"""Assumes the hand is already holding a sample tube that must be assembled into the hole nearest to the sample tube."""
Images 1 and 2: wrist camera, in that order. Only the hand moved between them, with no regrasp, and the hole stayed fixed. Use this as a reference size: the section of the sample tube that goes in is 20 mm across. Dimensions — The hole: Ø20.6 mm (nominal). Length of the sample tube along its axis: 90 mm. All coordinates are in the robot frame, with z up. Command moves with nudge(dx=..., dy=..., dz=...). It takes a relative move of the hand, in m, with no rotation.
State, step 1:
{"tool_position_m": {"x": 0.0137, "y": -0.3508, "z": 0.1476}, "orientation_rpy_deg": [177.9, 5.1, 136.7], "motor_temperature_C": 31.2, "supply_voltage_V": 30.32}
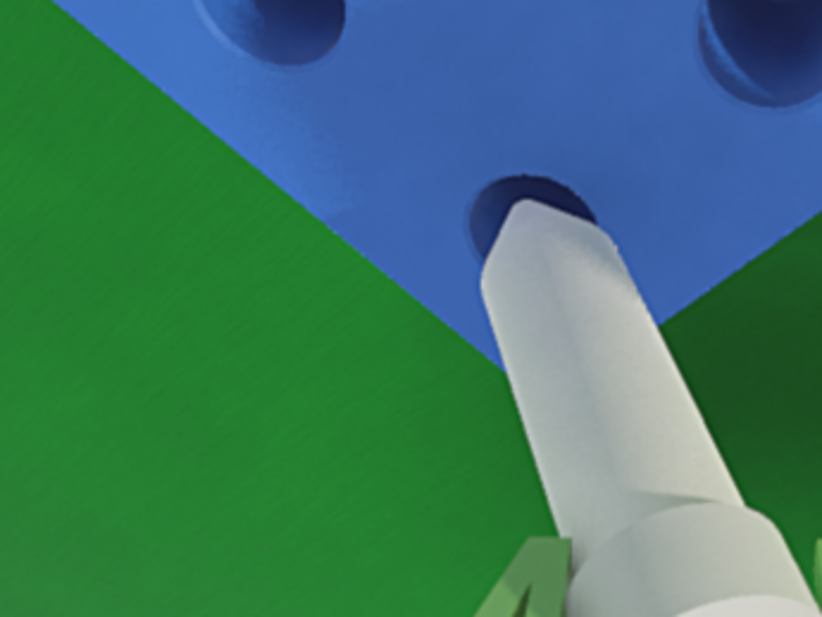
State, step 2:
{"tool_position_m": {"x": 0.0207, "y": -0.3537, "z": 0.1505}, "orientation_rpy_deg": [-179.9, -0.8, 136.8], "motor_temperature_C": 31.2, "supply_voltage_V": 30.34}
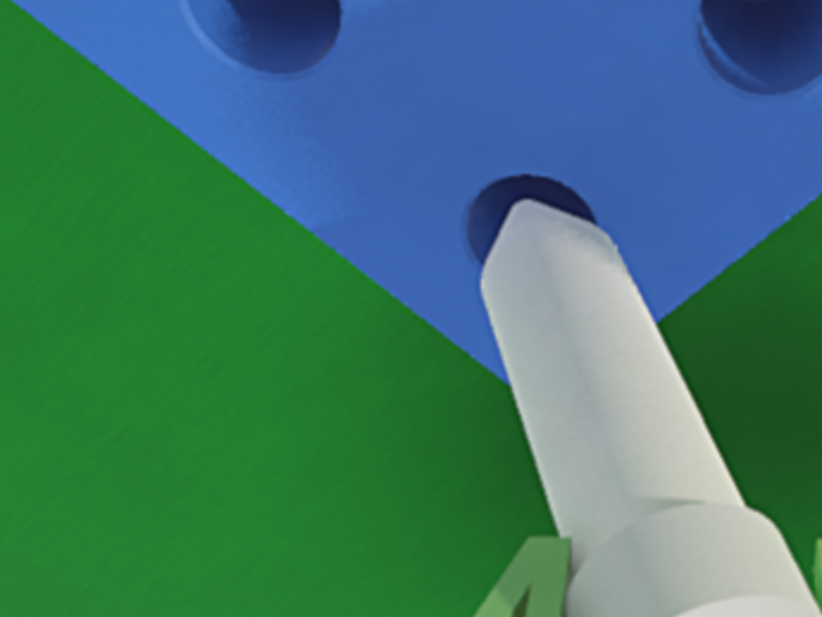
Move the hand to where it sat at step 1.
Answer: nudge(dx=-0.0070, dy=0.0029, dz=-0.0029)
